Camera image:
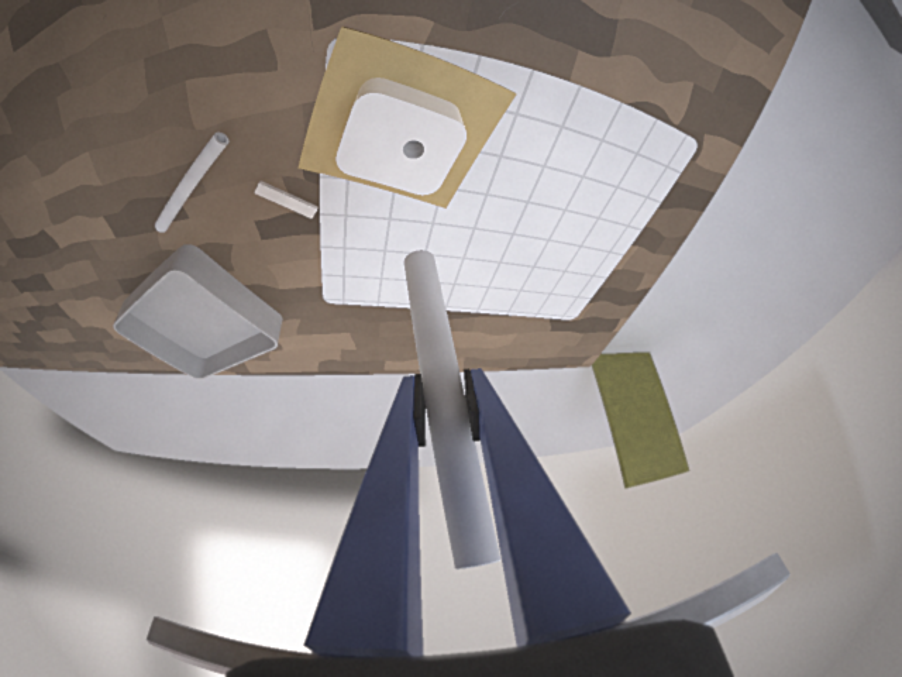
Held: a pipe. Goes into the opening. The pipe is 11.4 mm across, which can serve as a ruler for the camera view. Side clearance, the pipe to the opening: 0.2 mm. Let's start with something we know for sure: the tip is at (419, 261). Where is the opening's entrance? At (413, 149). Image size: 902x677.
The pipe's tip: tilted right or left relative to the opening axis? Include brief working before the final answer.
Tip at (419, 261)
50 mm back along its center line: (442, 384)
If it were straight, that would be at (427, 385)
The difference has a component of 14.7 px right
At about 3.49 px/mm, that's 14.7 / 3.49 = 4.2 mm
Its back end leans asin(4.2 / 50) = 5° that way, so its tip points left
Final answer: left
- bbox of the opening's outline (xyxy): [402, 140, 424, 158]
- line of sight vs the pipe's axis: 45°
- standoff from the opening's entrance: 89.4 mm
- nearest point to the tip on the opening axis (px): (419, 261)
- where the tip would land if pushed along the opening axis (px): (413, 149)
